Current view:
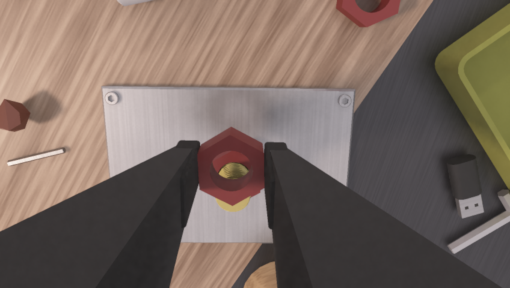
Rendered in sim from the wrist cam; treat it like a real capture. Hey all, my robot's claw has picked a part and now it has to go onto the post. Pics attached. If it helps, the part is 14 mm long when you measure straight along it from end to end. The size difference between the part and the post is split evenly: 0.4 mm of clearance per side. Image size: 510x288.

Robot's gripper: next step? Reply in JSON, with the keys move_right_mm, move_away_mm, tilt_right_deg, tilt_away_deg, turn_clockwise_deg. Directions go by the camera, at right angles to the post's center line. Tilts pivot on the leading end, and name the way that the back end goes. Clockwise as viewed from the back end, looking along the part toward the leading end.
{"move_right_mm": 1.6, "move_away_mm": 16.9, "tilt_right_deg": 0, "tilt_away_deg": 0, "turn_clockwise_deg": 0}
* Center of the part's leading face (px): [232, 160]
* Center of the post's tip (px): [232, 196]
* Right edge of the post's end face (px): [249, 197]
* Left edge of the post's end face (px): [216, 194]
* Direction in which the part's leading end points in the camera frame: [-0.02, -0.28, 0.96]
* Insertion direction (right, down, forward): [-0.02, -0.28, 0.96]
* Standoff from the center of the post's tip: 1.2 mm
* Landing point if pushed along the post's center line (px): [232, 159]
